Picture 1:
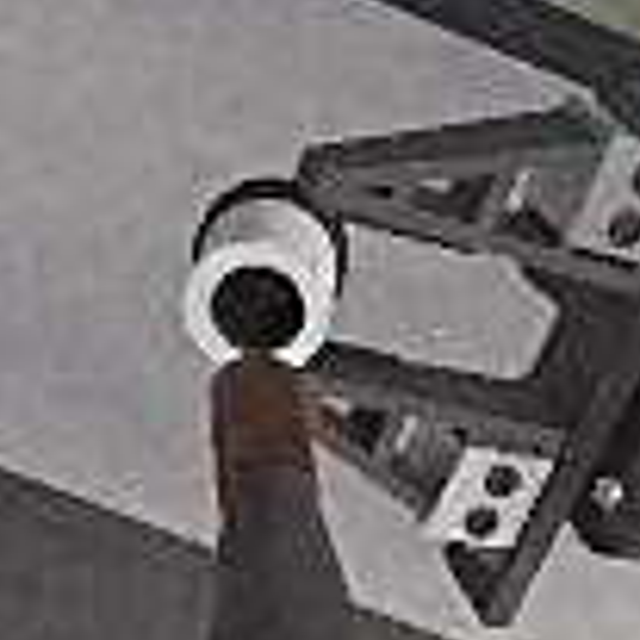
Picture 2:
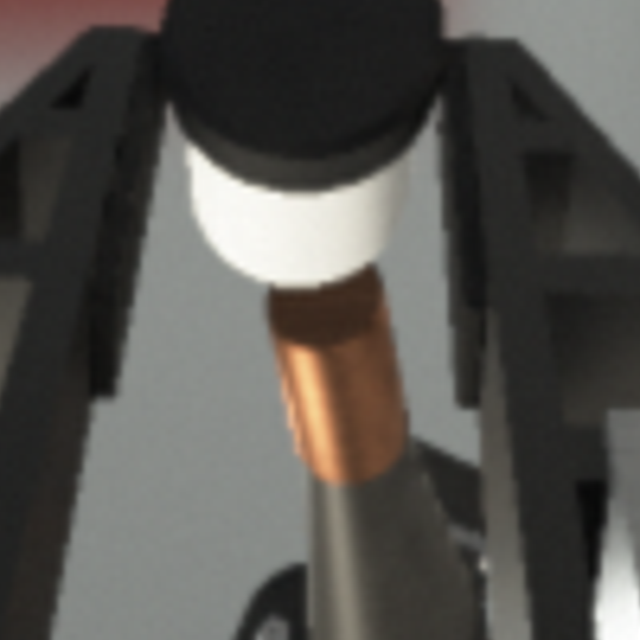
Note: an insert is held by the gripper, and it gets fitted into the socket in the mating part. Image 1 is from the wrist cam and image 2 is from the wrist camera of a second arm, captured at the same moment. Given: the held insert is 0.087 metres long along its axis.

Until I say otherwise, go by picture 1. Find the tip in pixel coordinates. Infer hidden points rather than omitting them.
[256, 388]
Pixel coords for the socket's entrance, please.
[257, 310]
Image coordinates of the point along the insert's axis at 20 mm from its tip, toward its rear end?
[269, 502]
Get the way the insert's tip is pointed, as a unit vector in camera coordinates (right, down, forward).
[-0.17, -0.64, 0.75]
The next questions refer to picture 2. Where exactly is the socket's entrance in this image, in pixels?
[301, 175]
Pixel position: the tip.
[324, 295]
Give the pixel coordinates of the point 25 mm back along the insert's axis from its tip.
[360, 463]
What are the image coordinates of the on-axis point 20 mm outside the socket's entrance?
[299, 280]
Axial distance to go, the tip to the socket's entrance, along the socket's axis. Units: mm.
17.5 mm
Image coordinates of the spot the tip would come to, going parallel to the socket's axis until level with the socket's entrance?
[328, 204]
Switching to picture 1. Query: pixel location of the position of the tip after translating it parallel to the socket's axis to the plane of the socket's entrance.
[269, 332]
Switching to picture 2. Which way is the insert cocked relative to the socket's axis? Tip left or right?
left
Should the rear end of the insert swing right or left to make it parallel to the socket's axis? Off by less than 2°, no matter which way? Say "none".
left
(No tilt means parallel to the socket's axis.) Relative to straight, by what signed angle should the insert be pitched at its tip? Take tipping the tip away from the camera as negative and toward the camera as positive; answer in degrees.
+14°
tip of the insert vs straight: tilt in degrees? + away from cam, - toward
+14°
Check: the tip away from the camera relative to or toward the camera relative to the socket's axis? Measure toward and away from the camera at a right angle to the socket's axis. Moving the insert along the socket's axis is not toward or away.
toward
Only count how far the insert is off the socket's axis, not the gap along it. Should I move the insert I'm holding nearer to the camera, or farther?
I should move it farther.
